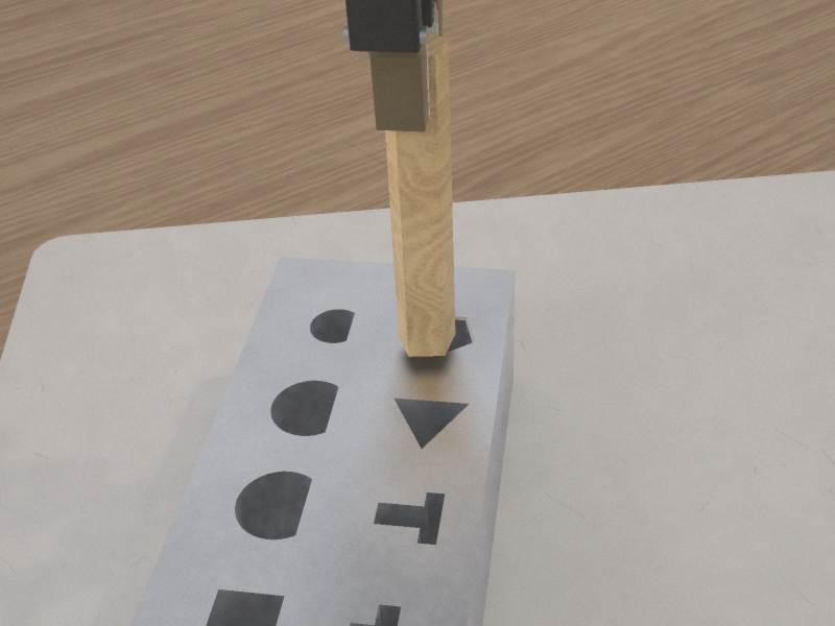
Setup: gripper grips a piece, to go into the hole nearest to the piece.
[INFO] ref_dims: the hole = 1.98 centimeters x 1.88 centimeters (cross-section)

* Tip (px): (426, 340)
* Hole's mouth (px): (445, 333)
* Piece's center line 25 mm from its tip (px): (424, 280)
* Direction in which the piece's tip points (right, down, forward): [0.04, 0.79, 0.61]
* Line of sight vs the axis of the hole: 49 degrees

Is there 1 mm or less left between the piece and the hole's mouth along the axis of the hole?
No
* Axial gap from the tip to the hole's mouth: 4.1 mm
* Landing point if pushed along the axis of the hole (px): (427, 349)
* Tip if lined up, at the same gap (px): (444, 323)
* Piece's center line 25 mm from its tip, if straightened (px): (423, 282)

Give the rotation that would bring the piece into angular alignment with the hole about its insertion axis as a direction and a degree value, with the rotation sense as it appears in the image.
anticlockwise 28 deg

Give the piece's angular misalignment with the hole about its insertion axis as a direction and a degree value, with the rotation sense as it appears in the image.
clockwise 28 deg

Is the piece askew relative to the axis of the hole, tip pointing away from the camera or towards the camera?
Towards

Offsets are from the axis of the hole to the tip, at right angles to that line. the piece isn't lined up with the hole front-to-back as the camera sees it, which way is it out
forward, toward the camera

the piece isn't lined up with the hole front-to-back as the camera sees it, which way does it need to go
back, away from the camera
